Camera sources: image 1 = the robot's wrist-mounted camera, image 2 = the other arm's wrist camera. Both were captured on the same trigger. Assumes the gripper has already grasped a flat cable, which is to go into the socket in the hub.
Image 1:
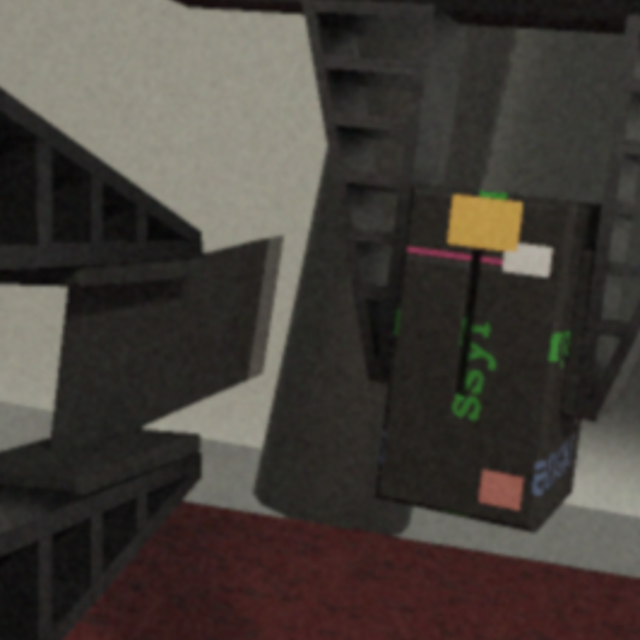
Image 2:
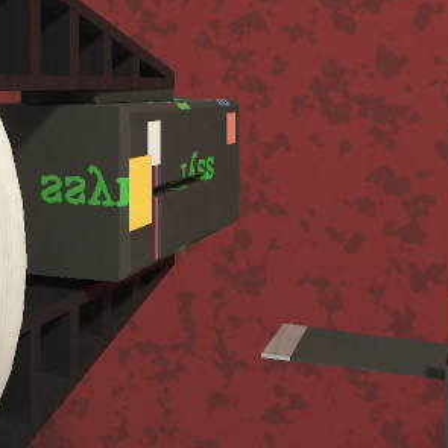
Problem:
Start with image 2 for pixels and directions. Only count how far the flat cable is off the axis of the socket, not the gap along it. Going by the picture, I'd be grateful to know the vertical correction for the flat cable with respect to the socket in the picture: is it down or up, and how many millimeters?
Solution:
Up, 22 mm

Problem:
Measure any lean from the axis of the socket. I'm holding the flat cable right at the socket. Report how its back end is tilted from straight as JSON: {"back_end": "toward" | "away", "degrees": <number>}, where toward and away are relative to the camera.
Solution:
{"back_end": "away", "degrees": 8}

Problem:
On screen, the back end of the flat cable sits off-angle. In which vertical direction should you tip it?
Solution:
Up

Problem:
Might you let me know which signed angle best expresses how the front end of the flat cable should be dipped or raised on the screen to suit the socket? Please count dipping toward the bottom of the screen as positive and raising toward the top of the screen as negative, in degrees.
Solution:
+2°

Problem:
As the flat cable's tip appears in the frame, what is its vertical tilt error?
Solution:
Tip tilted up
